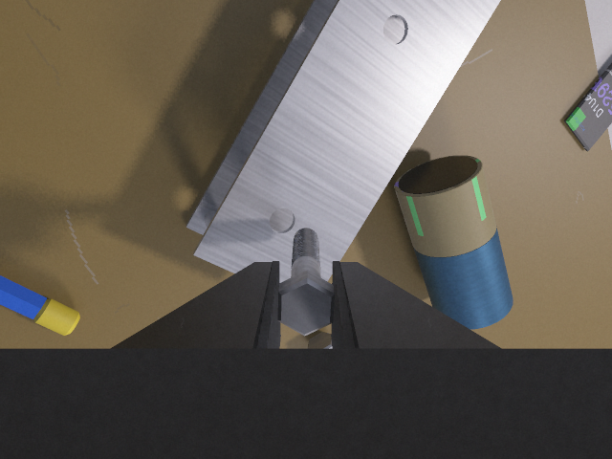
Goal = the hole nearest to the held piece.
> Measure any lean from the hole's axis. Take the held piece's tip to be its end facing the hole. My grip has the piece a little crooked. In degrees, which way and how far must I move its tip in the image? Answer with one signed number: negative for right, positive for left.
18°

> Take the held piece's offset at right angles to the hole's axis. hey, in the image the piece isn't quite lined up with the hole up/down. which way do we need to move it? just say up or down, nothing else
up

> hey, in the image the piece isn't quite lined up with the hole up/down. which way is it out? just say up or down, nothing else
down

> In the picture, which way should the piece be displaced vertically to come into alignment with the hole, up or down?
Up

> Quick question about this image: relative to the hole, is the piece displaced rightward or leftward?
It's displaced rightward.

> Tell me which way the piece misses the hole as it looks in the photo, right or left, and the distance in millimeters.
Right, 3.6 millimeters

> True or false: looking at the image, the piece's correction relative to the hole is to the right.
False
